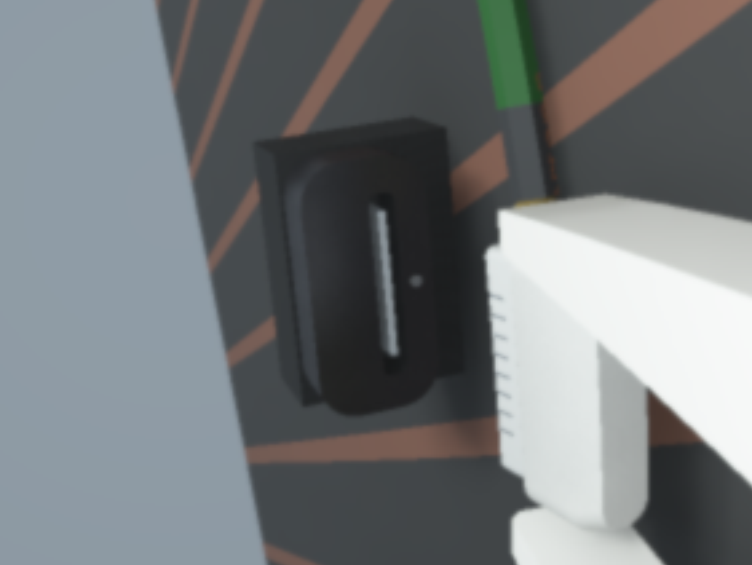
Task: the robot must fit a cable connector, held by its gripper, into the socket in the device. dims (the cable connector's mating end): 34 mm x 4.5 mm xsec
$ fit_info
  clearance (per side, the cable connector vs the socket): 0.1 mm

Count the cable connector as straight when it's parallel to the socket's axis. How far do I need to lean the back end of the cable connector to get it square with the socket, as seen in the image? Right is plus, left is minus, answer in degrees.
-7°

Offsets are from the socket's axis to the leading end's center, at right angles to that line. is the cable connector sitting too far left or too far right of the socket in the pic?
too far right

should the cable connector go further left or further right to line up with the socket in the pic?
further left

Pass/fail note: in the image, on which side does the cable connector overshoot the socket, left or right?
Right

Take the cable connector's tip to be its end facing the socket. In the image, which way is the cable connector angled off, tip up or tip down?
Tip down
